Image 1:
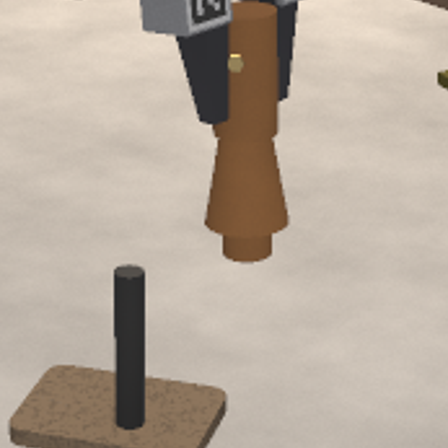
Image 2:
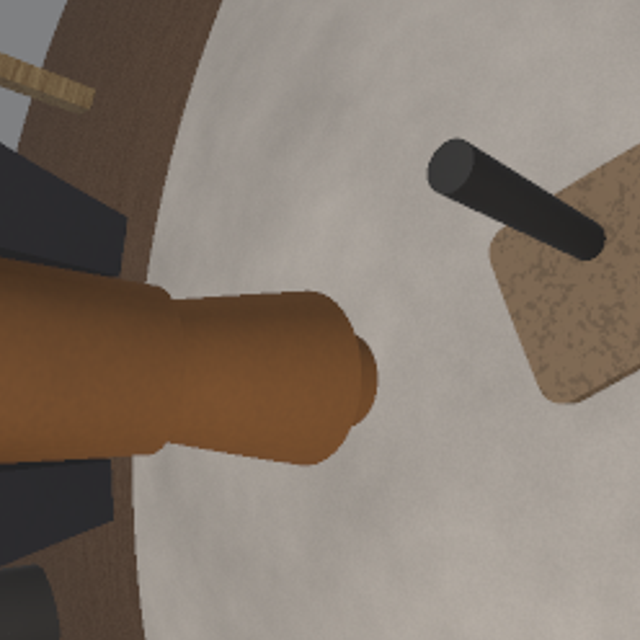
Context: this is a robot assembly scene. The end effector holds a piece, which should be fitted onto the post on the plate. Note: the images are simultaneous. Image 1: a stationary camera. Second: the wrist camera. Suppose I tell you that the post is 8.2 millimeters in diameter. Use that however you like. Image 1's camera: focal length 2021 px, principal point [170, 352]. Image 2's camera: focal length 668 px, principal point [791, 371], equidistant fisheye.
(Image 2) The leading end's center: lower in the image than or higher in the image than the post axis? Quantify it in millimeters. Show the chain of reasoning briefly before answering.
Leading end at [345, 380], post at [449, 165]
Gap along the axis ≈ 0.9 mm
Pushed straight on, it lands at [349, 380]
Its miss has a component of 235.2 px down in the image
Scale that way ≈ 7.23 px/mm
Offset = 235.2 / 7.23 = 32.5 mm
Final answer: 32.5 mm lower
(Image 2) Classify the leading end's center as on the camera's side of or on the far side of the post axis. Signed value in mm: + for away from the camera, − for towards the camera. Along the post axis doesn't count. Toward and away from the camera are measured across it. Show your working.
Image 2: leading end at [345, 380], post at [449, 165]
Image 1: leading end at [247, 253], post at [129, 271]
Let g be the gap along the axis, d the offset away from image 2's camera, and s the offset downward in image 2
s ≈ 32.5 mm
In image 2 it looks 0.7 mm out along the axis: 0.67 g + 0.72 d - 0.19 s = 0.7
In image 1 it looks 4.8 mm out along the axis: 0.9 g - 0.37 d + 0.22 s = 4.8
Solving: g = 1.0 mm, d = 8.7 mm
Final answer: 8.7
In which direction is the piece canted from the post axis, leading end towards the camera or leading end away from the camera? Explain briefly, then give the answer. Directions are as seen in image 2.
If it were straight, the piece would be seen about 46° from end-on
It's seen about 43° from end-on
Its back end leans 46 - 43 = 3° towards the camera, so its leading end points away from the camera
Final answer: Away
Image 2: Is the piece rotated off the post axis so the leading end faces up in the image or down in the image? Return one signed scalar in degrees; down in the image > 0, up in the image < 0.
0
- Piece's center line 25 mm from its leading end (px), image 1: [246, 167]
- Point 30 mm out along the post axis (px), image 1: [128, 168]
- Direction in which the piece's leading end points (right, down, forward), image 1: [0.03, 0.90, 0.43]
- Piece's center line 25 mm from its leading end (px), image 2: [212, 373]
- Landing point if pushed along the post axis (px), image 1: [247, 256]
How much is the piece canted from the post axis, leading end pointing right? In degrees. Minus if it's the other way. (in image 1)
2
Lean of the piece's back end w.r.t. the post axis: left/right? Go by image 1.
Left
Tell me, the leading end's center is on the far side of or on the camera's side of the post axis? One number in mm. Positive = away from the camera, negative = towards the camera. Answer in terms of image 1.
10.4
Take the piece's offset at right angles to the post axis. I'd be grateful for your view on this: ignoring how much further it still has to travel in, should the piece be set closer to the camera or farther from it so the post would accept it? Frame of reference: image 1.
closer
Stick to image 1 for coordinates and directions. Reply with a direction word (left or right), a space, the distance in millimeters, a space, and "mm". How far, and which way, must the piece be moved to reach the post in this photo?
left 32.0 mm
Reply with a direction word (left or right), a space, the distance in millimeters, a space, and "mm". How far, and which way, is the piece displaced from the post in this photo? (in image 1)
right 32.0 mm
